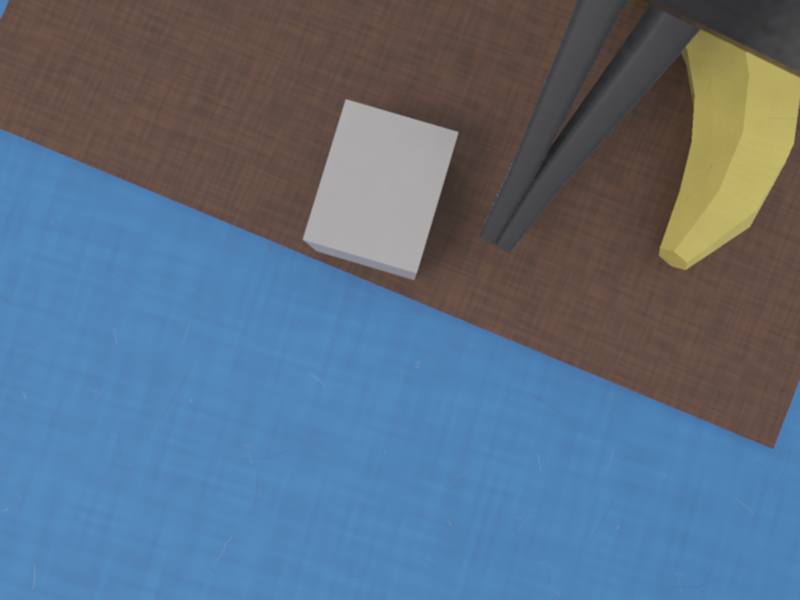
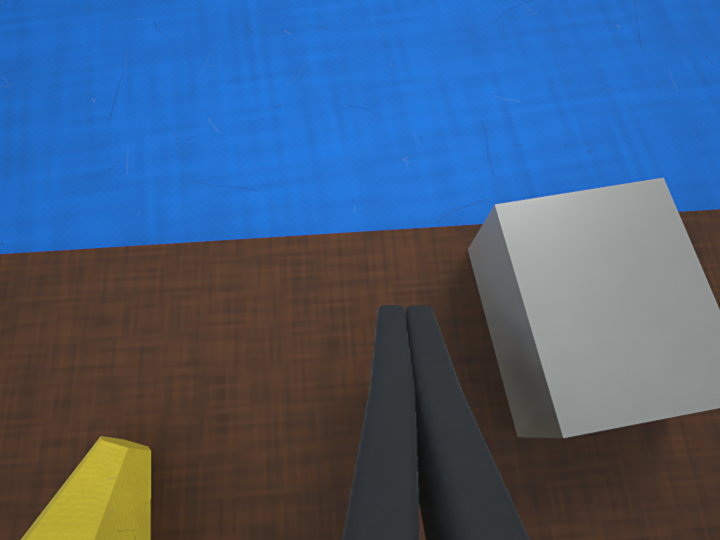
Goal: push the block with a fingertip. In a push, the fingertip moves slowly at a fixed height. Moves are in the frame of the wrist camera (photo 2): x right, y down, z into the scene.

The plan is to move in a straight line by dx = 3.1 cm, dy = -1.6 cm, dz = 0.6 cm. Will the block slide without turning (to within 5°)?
No

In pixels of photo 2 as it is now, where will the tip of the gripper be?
(531, 270)

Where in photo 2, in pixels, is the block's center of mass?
(588, 311)
